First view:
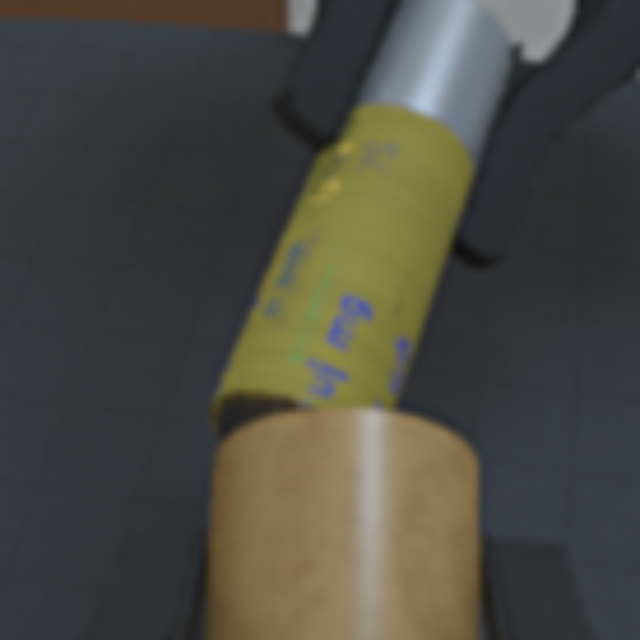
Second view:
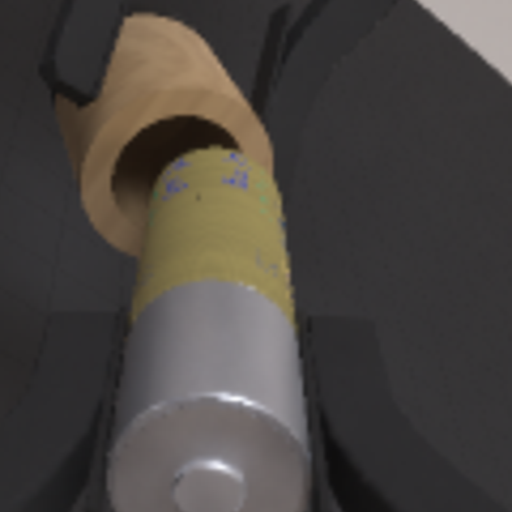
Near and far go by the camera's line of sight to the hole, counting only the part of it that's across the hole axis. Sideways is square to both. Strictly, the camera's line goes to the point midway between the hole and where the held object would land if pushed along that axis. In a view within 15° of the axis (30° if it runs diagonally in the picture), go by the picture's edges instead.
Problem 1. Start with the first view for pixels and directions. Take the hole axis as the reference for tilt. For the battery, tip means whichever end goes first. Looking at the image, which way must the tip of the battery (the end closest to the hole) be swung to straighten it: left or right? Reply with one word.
right
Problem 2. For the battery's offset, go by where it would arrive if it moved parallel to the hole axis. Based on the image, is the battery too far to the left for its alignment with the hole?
Yes
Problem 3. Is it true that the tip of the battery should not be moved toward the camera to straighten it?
Yes
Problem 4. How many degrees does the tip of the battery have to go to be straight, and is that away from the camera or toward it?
2.4°, away from the camera
